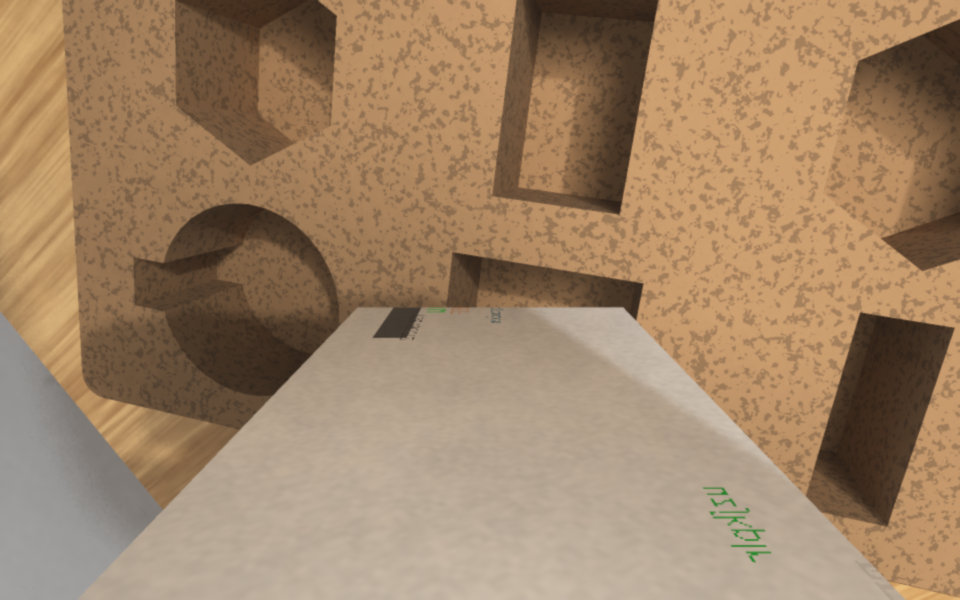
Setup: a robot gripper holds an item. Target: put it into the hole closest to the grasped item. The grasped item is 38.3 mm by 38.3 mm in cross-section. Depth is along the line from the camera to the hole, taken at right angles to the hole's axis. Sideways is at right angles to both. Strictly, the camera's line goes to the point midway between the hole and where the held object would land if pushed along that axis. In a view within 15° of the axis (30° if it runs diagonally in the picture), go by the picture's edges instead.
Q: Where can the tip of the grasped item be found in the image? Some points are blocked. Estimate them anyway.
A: [489, 431]
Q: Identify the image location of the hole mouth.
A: [531, 357]
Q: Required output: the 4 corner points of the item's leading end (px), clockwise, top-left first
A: [357, 307], [622, 307], [611, 545], [368, 543]
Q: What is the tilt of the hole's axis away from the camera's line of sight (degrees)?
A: 20°
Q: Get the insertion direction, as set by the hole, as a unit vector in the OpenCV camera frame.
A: [0.22, -0.24, 0.95]
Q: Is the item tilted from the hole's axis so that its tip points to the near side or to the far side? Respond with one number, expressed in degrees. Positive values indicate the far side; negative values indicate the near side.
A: 6
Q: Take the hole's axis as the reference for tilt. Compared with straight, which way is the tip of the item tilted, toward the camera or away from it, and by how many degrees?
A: Away from the camera, 6°
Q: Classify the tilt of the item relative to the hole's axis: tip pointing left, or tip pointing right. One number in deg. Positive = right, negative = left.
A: -10
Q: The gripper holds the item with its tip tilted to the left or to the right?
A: The tip is tilted to the left.
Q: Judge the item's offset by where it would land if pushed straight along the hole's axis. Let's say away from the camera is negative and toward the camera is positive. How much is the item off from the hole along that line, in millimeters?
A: +2.9 mm
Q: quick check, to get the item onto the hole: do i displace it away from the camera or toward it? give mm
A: away from the camera, 2.9 mm
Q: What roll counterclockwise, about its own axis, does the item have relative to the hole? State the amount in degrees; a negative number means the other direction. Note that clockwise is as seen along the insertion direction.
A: 7
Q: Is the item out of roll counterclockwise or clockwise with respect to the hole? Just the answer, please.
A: counterclockwise
